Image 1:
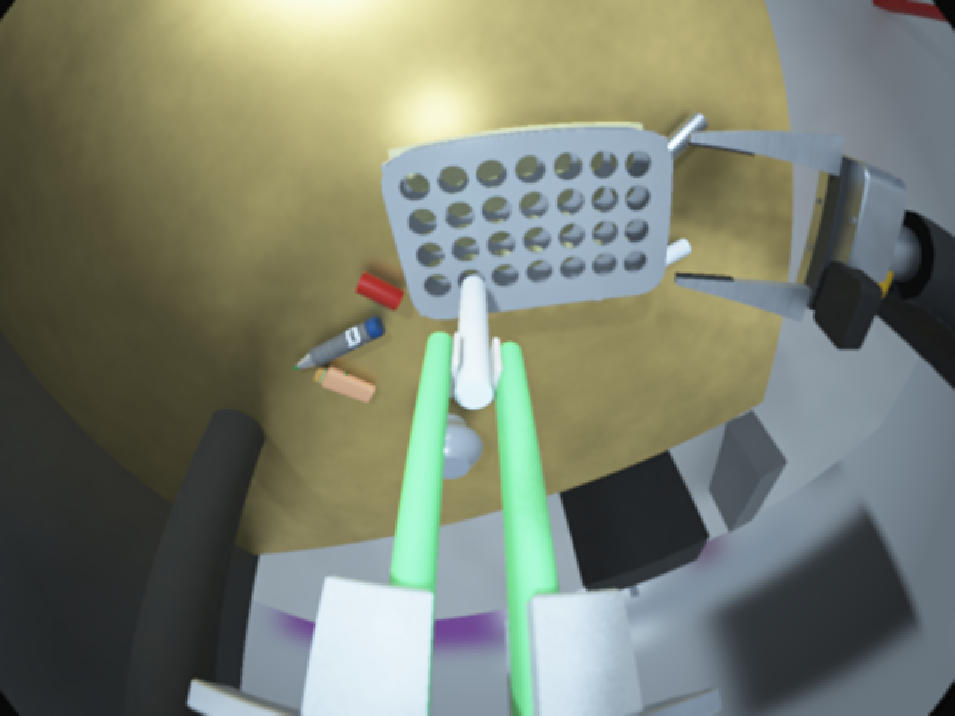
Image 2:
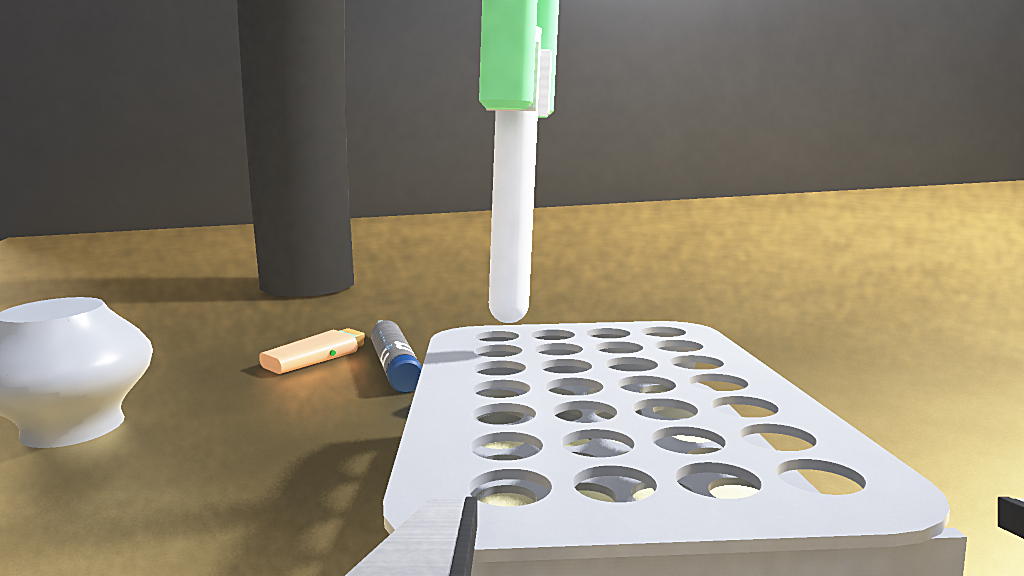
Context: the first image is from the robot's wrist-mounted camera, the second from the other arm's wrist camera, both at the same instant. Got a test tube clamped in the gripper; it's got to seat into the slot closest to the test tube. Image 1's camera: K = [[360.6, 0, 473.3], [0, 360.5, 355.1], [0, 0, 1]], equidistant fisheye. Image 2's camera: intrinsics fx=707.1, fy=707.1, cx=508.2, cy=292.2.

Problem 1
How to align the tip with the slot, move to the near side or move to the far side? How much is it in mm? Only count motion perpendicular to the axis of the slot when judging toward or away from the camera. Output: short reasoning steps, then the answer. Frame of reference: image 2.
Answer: Image 2: tip at [508, 322], slot at [498, 350]
Image 1: tip at [473, 283], slot at [471, 281]
Let g be the gap along the axis, d the offset away from image 2's camera, and s the offset to the right in image 2
s ≈ 3.3 mm
In image 2 it looks 8.7 mm out along the axis: 0.97 g + 0.26 d = 8.7
In image 1 it looks 1.2 mm across the axis (right is positive): -0.99 d - 0.1 s = 1.2
Solving: g = 9.4 mm, d = -1.5 mm
Final answer: far side, 1.5 mm
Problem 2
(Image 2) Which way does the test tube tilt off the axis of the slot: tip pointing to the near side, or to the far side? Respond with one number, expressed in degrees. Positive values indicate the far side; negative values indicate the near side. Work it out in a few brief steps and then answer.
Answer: If it were straight, the test tube would be seen about 77° from end-on
It's seen about 78° from end-on
Its tail end leans 78 - 77 = 1° to the far side, so its tip points to the near side
Final answer: -1
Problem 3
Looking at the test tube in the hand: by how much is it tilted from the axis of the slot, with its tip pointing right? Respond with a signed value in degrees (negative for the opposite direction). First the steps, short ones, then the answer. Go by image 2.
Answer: Tip at [508, 322]
50 mm back along its center line: [514, 158]
If it were straight, that would be at [504, 158]
The difference has a component of 9.9 px right
At about 3.35 px/mm, that's 9.9 / 3.35 = 3.0 mm
Its tail end leans asin(3.0 / 50) = 3° that way, so its tip points left
Final answer: -3
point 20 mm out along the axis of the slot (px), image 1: [471, 299]
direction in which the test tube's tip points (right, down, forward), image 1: [0.00, -0.58, 0.81]
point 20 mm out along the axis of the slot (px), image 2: [496, 288]
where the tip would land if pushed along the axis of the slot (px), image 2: [508, 351]
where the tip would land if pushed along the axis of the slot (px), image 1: [473, 275]
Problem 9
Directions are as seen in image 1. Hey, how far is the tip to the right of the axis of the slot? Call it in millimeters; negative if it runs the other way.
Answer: 1.3
